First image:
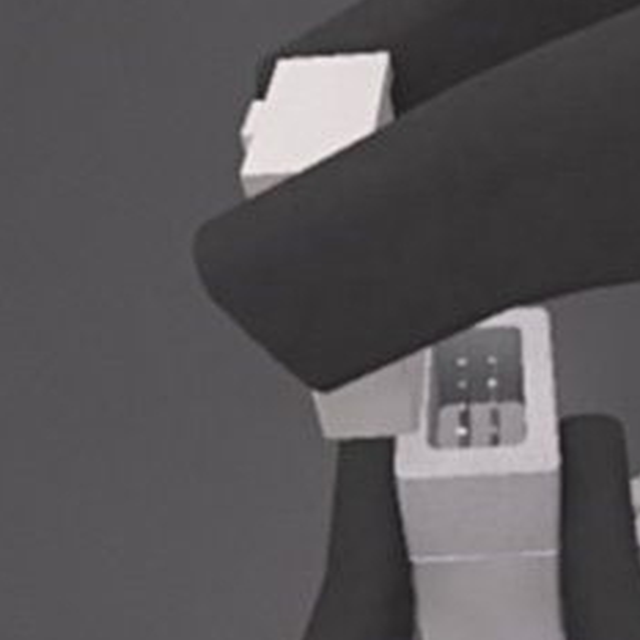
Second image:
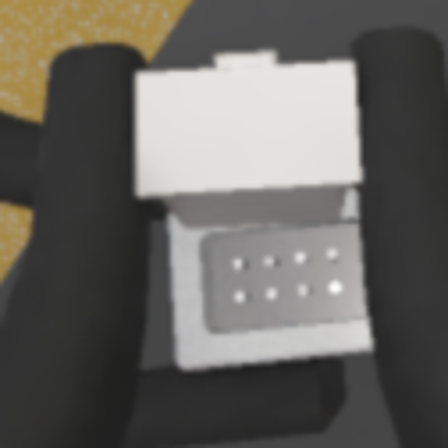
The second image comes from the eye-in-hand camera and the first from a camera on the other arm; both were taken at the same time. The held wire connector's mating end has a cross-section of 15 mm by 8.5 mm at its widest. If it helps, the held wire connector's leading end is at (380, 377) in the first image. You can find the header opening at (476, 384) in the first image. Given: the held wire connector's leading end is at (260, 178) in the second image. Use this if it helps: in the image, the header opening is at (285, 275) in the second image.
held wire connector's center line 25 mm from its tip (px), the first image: (329, 153)
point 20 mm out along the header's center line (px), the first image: (463, 222)
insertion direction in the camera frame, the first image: [0.01, 0.75, 0.66]
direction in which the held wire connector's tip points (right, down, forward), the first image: [0.06, 0.77, 0.63]
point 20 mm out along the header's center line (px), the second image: (272, 271)
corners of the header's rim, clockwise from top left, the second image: (198, 233), (364, 216), (373, 318), (204, 336)
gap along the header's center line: 3 mm
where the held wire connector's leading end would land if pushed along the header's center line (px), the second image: (263, 181)
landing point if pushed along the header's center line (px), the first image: (383, 400)

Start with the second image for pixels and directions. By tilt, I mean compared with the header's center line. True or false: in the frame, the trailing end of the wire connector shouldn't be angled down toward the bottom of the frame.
False

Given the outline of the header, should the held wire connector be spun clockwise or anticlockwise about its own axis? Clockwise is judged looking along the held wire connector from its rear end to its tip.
anticlockwise

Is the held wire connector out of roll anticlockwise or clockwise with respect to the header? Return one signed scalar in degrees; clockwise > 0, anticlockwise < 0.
+2

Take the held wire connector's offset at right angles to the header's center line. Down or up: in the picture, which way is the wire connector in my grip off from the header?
up

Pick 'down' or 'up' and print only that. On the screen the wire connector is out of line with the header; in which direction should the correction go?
down

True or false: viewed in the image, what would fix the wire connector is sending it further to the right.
True

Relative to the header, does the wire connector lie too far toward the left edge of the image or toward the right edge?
It lies too far toward the left edge.

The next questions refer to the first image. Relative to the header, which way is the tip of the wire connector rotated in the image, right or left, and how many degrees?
Right, 3 degrees

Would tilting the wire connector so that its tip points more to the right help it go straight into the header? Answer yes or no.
no
